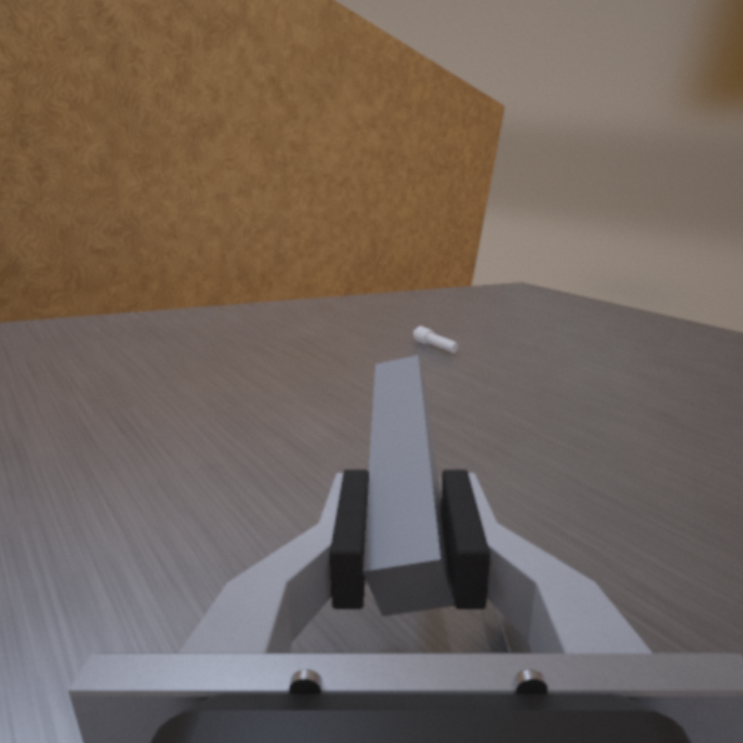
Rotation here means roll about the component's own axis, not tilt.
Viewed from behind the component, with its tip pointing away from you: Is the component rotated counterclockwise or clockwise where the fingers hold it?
Counterclockwise

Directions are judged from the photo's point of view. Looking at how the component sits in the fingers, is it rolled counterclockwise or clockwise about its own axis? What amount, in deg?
14° counterclockwise

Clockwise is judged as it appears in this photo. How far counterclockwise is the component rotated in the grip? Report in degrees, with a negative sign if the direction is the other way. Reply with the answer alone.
14

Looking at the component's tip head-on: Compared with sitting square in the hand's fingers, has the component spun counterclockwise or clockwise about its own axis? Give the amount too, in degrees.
14° clockwise
